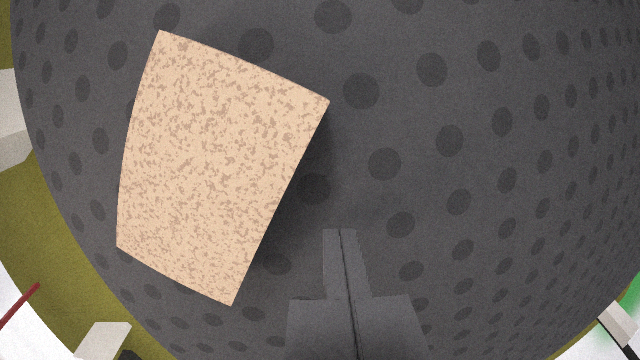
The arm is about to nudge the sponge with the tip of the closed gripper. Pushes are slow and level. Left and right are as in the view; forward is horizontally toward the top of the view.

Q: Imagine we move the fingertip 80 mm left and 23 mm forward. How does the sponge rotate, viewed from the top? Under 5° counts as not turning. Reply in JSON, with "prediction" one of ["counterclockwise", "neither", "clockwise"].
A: {"prediction": "clockwise"}
